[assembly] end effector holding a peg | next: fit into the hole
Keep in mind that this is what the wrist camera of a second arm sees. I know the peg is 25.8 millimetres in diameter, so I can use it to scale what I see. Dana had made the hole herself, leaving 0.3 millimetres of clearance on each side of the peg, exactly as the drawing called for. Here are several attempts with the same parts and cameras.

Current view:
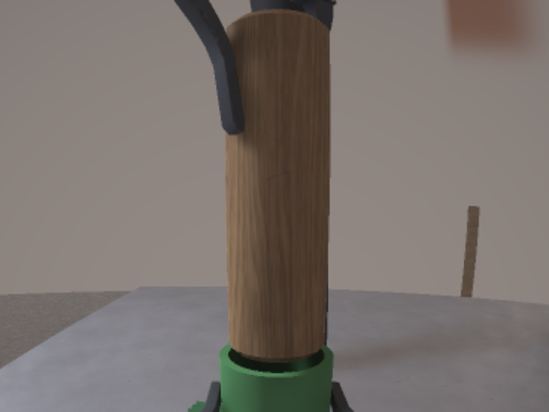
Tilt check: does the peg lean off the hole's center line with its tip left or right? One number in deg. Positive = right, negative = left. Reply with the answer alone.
0

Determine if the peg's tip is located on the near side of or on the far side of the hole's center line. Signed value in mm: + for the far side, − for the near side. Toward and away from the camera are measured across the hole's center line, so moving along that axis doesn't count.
0
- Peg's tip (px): (276, 347)
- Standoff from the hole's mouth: 2 mm

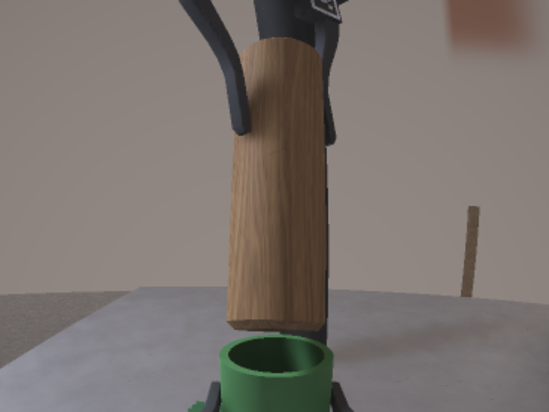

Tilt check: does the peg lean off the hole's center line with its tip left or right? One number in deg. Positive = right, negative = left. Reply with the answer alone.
-1

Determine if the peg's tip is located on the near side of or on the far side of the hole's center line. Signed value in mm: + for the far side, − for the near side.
-2
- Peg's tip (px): (275, 330)
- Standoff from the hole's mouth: 7 mm

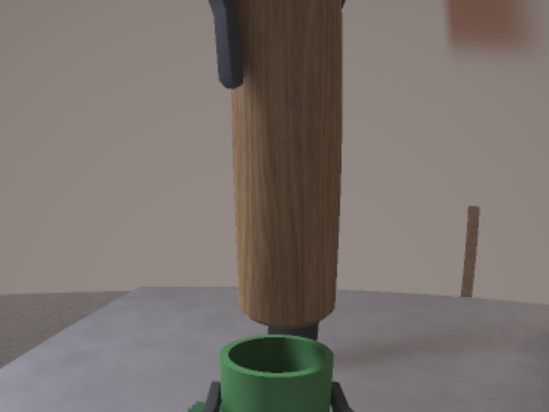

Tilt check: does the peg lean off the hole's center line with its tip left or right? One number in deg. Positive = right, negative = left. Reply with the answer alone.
1

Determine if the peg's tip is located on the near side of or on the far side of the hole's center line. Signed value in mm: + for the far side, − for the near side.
2
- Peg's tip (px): (286, 309)
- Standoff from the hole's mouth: 12 mm

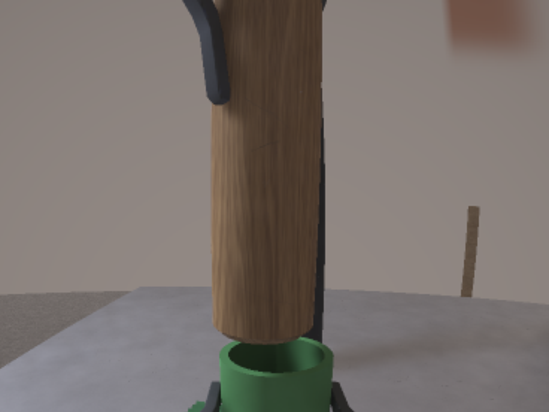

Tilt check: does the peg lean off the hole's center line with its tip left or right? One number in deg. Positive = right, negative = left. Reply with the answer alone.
-1

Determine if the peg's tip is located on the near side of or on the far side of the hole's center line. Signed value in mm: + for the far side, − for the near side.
-4
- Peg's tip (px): (262, 329)
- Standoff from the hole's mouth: 8 mm

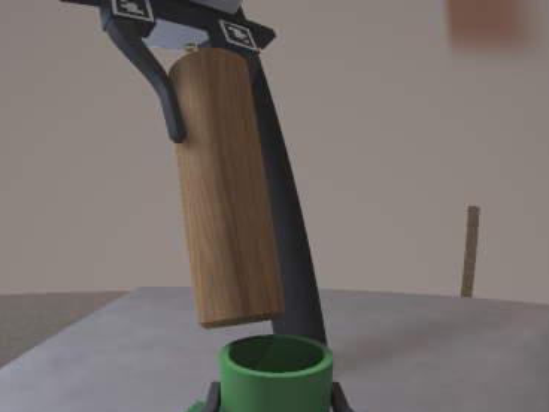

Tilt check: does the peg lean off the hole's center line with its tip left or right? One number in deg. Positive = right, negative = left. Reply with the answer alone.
8

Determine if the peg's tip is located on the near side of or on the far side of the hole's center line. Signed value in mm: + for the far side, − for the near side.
10
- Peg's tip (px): (242, 323)
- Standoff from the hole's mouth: 5 mm

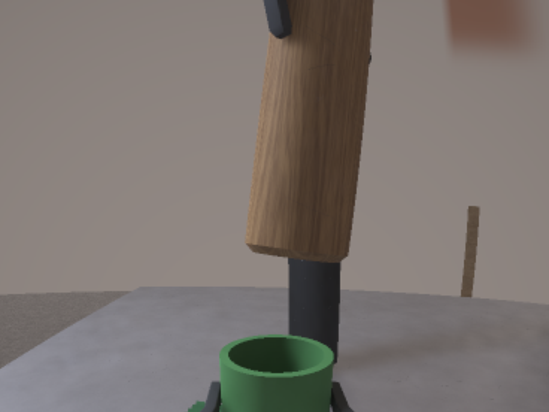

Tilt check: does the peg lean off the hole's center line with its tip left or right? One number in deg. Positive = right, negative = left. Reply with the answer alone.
-6

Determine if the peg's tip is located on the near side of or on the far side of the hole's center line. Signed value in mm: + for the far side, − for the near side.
-3
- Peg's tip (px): (295, 256)
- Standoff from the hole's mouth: 27 mm

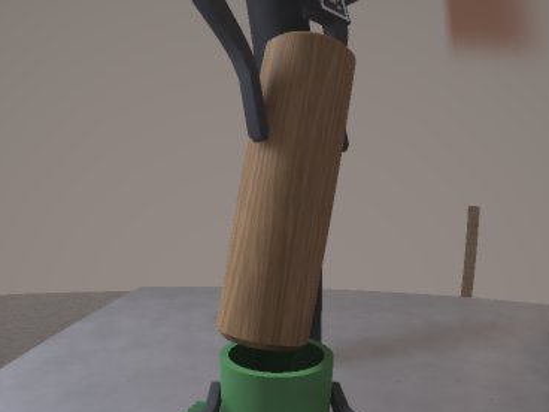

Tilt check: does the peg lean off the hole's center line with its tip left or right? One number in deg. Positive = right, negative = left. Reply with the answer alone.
-10

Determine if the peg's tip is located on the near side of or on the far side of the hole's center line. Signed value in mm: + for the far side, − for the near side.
3
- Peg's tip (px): (261, 340)
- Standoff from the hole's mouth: 3 mm
